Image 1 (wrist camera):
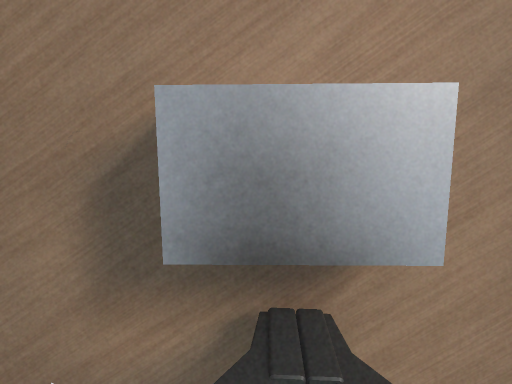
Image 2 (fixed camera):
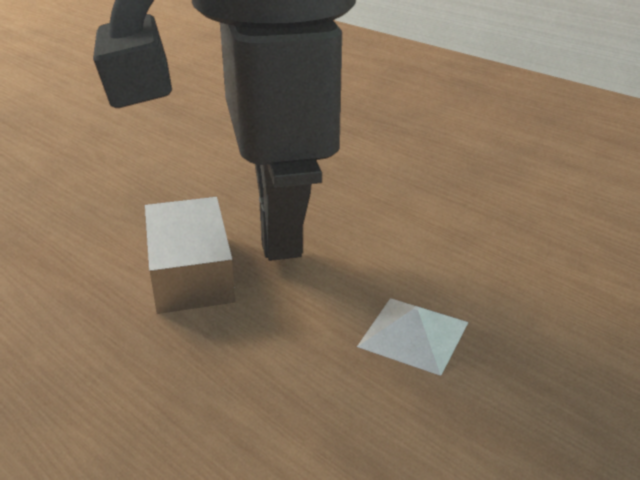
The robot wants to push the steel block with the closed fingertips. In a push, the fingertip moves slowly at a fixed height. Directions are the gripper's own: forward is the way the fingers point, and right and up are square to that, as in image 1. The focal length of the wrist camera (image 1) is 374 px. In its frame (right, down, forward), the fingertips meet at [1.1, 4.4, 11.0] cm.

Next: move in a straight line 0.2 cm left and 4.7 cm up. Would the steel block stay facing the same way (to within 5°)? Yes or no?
Yes
